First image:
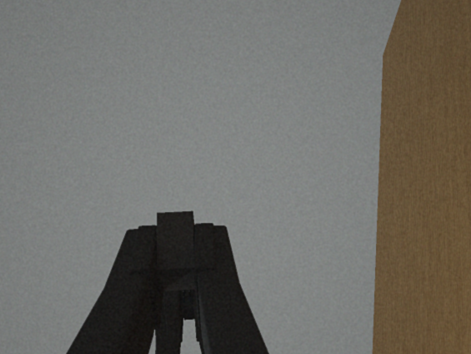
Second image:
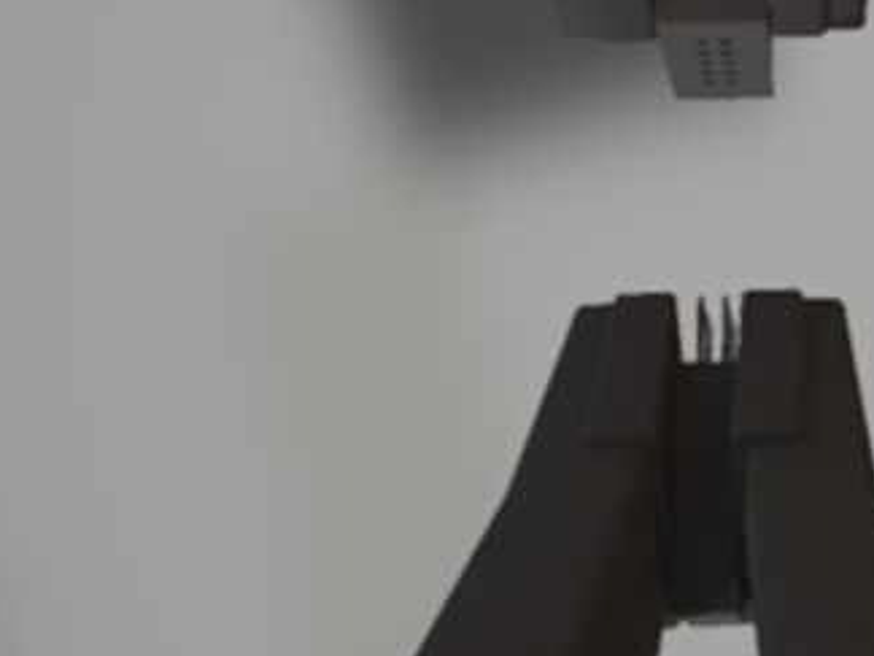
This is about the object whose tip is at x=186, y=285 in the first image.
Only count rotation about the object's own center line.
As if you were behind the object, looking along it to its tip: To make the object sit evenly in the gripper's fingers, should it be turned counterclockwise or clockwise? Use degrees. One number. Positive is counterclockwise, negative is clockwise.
0
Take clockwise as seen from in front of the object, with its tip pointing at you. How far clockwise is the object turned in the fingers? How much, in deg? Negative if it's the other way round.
0
